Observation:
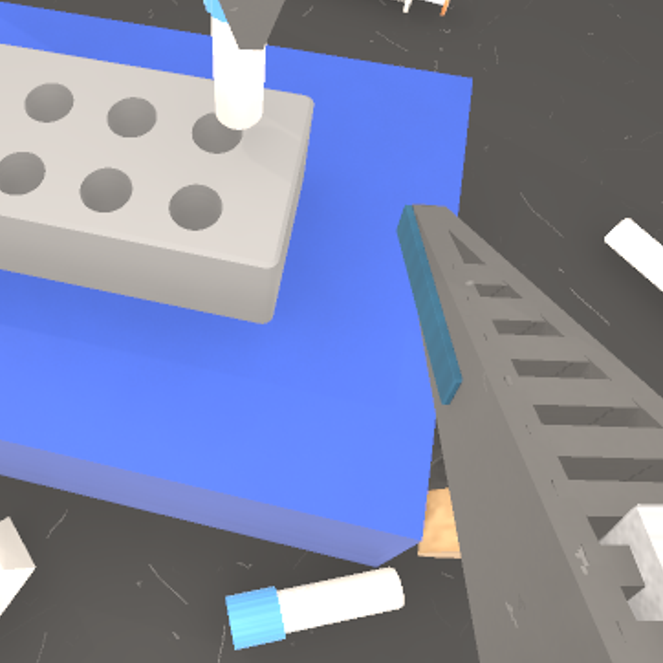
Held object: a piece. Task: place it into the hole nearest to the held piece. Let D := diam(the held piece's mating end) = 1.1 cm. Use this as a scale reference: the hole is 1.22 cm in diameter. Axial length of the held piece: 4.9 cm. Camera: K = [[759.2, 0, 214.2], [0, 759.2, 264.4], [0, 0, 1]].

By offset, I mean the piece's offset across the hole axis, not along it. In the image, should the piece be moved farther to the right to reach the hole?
No
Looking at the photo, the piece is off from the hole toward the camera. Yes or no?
No
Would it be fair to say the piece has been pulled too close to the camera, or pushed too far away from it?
pushed
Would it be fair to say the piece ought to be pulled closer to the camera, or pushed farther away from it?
pulled
